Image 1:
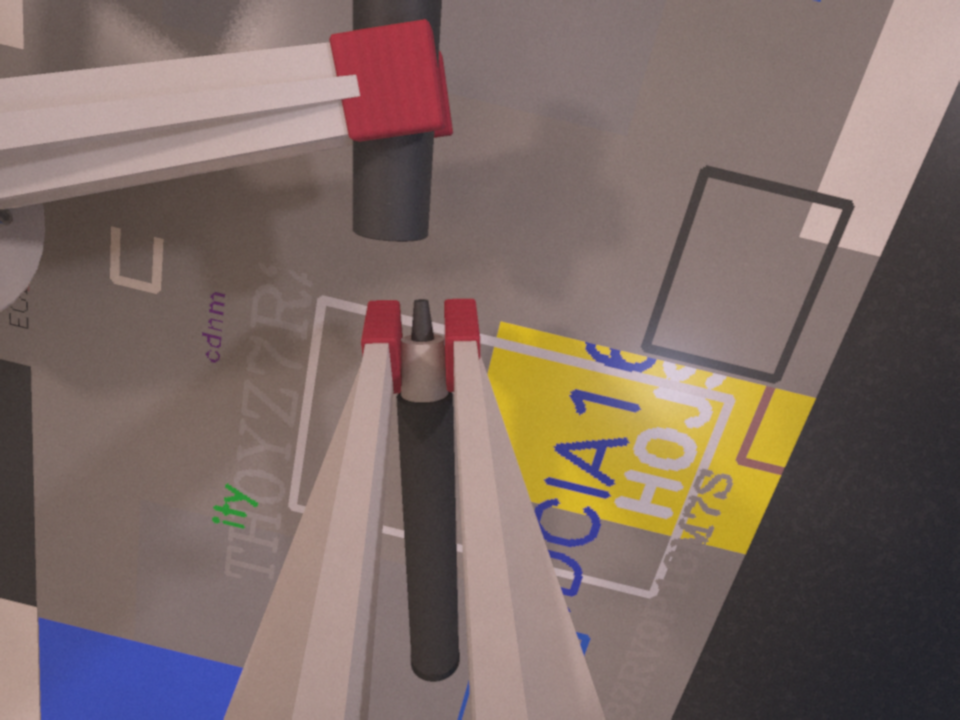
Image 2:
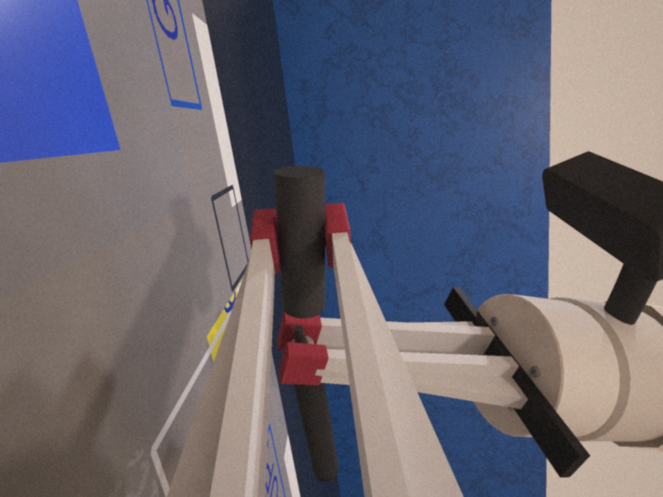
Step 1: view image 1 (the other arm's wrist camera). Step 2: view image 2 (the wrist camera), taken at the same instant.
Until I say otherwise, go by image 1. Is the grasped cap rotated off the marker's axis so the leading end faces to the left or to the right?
left

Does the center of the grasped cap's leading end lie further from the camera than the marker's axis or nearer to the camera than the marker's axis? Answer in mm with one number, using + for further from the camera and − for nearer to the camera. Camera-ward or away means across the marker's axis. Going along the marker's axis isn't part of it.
-3.7

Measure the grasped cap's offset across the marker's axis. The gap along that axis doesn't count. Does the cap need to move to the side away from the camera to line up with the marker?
Yes

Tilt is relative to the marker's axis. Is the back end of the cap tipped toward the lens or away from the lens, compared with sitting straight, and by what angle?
Toward the lens, 7°

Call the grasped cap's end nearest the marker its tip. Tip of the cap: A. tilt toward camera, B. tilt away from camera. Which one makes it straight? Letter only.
A
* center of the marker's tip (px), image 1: (421, 300)
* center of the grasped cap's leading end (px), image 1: (390, 233)
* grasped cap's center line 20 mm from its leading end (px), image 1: (393, 134)
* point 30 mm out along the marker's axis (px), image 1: (415, 164)
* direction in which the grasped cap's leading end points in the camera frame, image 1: [-0.10, 0.91, 0.41]
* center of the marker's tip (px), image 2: (298, 328)
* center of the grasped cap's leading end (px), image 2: (304, 306)
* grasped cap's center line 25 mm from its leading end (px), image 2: (302, 246)
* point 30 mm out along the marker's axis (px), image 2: (286, 268)
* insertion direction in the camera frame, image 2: [0.10, 0.85, 0.52]
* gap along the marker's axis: 15.6 mm
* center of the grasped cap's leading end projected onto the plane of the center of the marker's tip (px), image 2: (309, 336)
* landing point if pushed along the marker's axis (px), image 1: (394, 304)

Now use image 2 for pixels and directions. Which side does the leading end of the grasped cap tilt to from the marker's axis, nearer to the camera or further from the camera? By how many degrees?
5 deg nearer
